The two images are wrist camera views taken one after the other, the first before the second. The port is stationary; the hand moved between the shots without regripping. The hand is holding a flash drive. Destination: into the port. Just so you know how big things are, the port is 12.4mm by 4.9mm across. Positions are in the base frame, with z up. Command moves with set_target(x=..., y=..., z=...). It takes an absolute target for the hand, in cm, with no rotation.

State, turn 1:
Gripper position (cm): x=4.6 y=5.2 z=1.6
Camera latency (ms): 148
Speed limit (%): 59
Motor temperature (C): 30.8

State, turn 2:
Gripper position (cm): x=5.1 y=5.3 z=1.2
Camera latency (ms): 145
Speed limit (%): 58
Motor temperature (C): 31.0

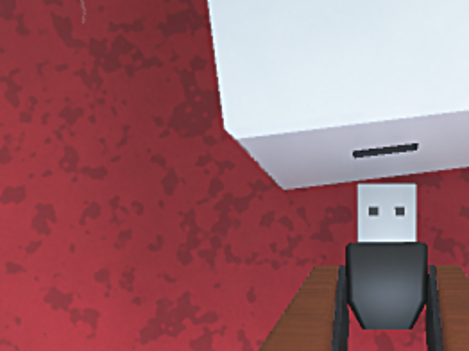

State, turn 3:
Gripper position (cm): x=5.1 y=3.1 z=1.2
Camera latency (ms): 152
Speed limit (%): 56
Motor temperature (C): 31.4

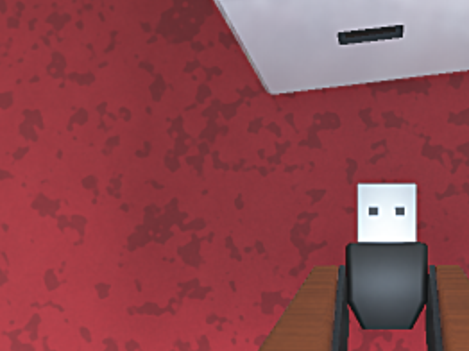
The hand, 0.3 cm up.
set_target(x=5.1, y=3.1, z=1.5)
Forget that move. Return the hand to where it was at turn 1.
set_target(x=4.6, y=5.2, z=1.6)
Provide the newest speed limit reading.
56%
